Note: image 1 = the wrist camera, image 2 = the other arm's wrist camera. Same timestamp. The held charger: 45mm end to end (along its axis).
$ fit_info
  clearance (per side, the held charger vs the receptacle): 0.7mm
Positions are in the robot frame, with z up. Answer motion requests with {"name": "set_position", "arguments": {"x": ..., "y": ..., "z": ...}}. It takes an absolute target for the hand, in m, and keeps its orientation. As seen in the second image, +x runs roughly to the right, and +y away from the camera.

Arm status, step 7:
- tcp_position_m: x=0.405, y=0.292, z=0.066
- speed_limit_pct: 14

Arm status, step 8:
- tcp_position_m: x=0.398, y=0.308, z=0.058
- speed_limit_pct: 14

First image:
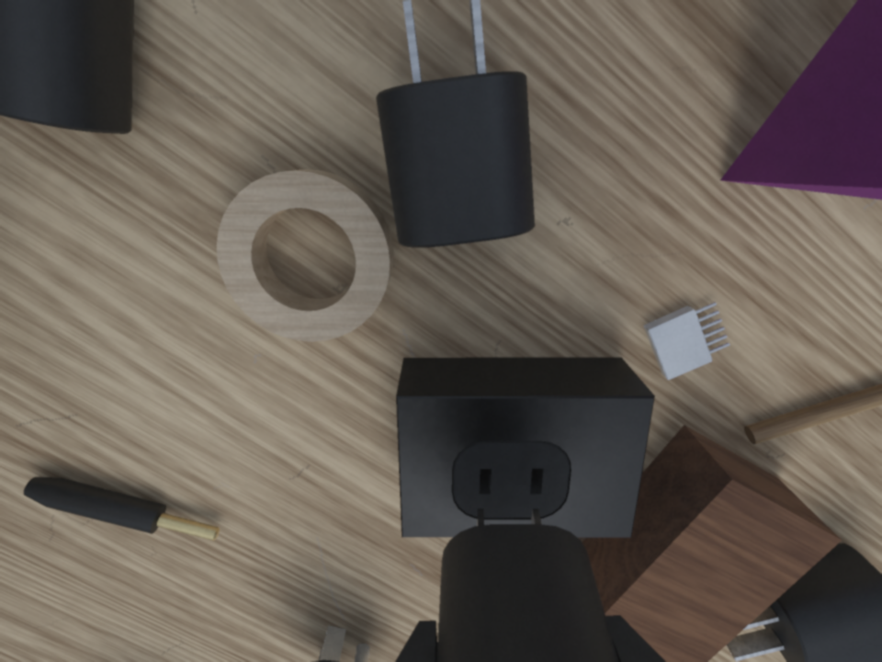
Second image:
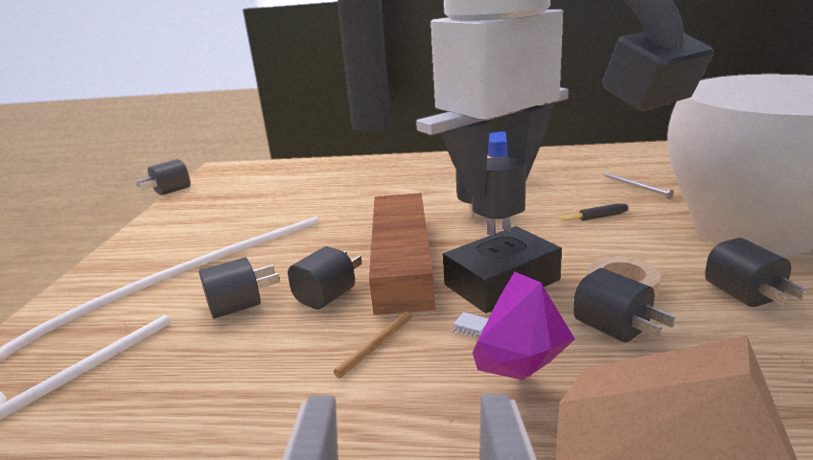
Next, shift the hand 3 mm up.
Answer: {"name": "set_position", "arguments": {"x": 0.398, "y": 0.308, "z": 0.061}}

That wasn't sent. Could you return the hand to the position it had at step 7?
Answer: {"name": "set_position", "arguments": {"x": 0.405, "y": 0.292, "z": 0.066}}
